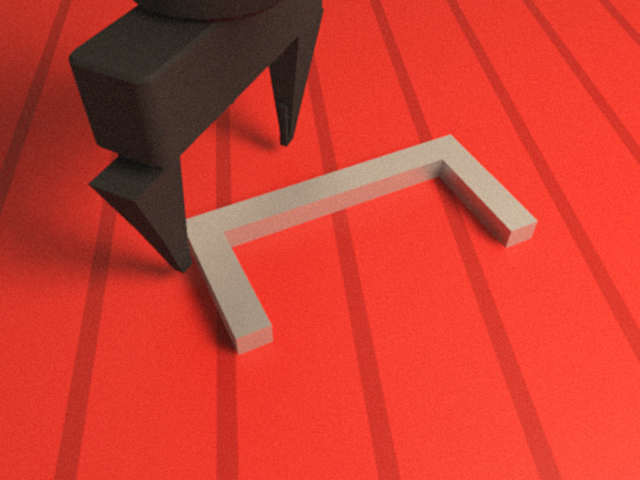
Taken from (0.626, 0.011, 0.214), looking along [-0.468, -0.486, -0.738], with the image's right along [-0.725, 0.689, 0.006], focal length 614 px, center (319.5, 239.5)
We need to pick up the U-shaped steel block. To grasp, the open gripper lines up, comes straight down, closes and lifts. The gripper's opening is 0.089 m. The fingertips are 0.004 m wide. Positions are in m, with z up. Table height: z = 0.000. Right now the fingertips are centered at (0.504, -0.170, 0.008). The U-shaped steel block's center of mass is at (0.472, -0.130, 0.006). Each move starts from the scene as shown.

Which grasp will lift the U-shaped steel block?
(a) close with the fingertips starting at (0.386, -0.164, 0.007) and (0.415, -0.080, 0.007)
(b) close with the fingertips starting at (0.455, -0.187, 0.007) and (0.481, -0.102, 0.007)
(b)
